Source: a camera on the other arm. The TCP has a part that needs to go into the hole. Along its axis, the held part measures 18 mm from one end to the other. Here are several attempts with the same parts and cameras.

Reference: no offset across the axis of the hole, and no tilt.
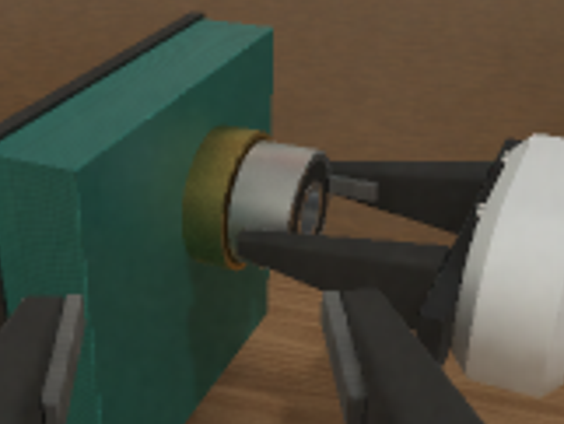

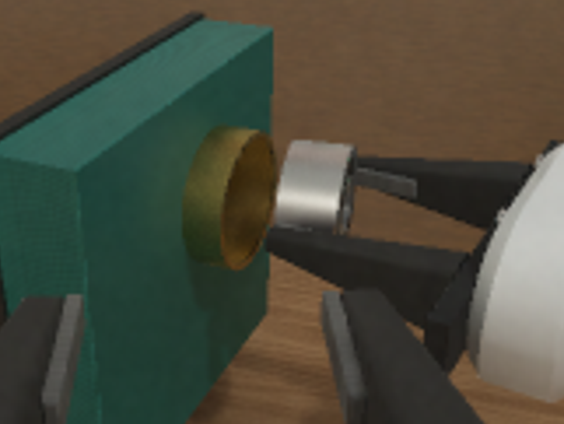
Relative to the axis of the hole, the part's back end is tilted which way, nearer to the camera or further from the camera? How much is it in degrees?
7.6 degrees further
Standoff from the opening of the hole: 8.3 mm

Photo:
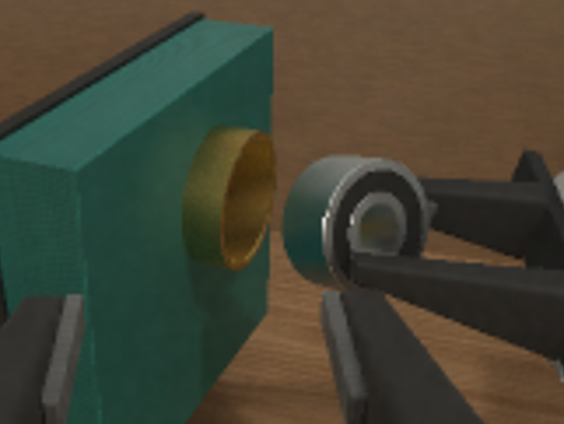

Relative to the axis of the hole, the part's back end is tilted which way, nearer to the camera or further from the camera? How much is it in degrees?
34.4 degrees nearer
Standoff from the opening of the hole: 29.3 mm

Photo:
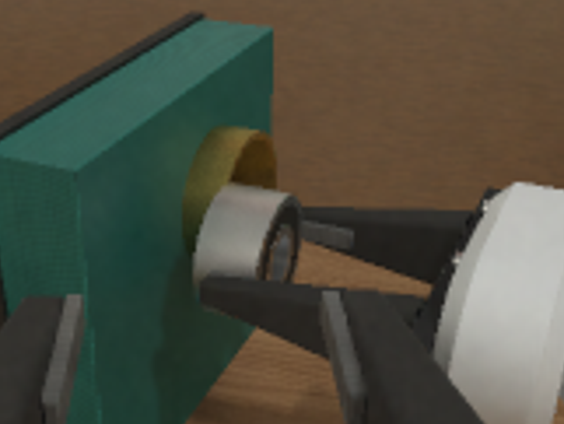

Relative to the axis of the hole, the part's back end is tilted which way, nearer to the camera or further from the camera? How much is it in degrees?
1.1 degrees further
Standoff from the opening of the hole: 0.5 mm

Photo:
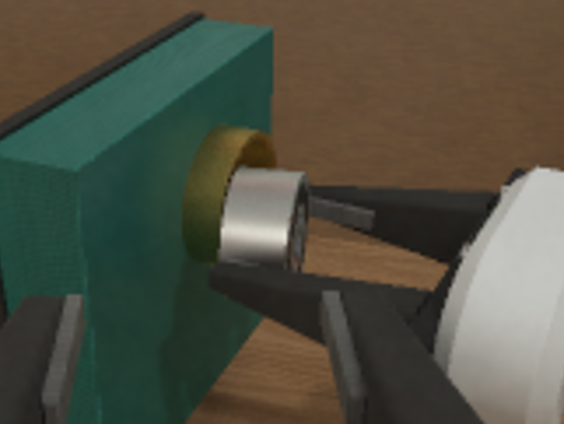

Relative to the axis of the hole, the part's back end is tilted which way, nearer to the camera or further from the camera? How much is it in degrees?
9.2 degrees further
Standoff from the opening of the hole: 3.7 mm

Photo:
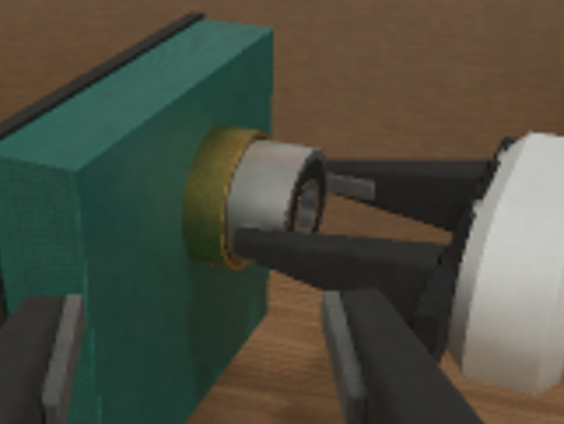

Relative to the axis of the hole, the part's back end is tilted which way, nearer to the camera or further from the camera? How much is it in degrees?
0.0 degrees
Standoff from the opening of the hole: 0.1 mm

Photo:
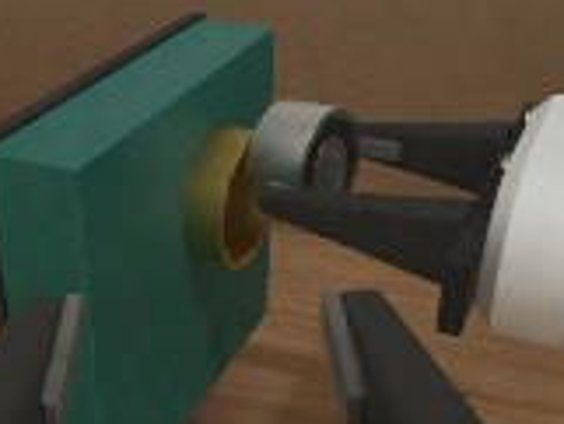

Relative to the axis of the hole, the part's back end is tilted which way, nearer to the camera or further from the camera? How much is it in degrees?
11.3 degrees nearer
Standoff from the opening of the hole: 3.8 mm

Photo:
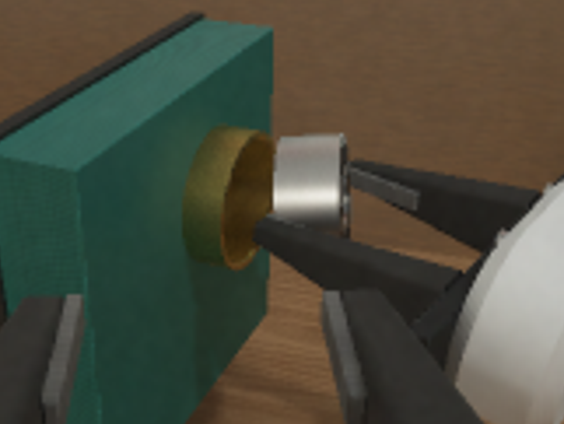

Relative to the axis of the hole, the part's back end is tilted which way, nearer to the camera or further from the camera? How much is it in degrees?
9.0 degrees further
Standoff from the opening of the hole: 10.7 mm
